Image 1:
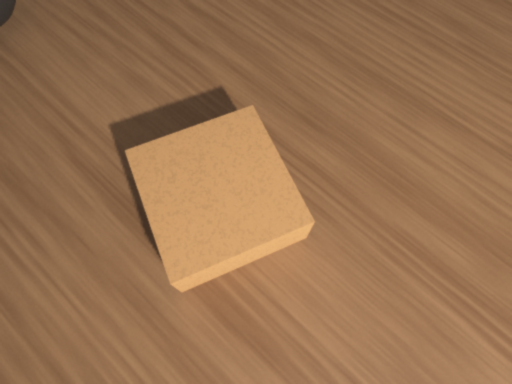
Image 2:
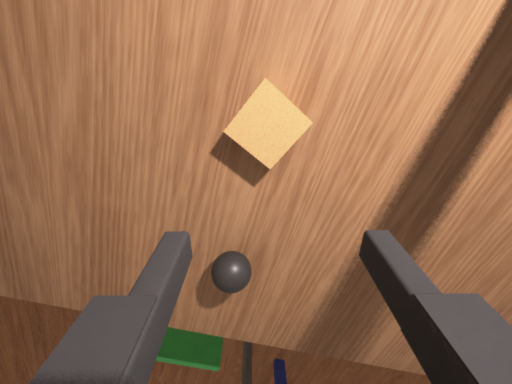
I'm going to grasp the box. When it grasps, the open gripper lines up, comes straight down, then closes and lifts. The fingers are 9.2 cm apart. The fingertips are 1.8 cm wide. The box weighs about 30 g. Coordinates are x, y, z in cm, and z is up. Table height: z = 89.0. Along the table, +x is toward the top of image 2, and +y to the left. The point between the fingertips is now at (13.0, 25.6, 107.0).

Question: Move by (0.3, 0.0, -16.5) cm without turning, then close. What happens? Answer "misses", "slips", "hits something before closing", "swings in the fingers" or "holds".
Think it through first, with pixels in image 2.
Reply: Open fingertips: (225, 153) and (305, 152)
Their height above the table: 1.6 cm
Way in: clear.
The fingers overlap it by 1.1 cm from their tips.
They meet a corner or a slope.
That's too steep for friction to hold.
Answer: slips

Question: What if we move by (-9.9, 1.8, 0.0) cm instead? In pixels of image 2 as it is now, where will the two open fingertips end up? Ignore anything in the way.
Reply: (181, 355) and (309, 355)

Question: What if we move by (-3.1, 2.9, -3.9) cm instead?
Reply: (170, 246) and (294, 245)

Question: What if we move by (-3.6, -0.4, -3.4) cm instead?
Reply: (213, 255) and (339, 254)

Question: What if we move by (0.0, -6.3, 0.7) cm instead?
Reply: (310, 253) and (489, 252)

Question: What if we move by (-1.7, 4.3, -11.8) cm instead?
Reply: (179, 185) and (270, 184)

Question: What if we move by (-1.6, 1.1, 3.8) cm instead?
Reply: (147, 332) and (363, 330)

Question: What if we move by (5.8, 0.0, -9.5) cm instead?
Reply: (211, 110) and (327, 109)

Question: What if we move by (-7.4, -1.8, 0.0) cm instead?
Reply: (230, 333) and (366, 333)
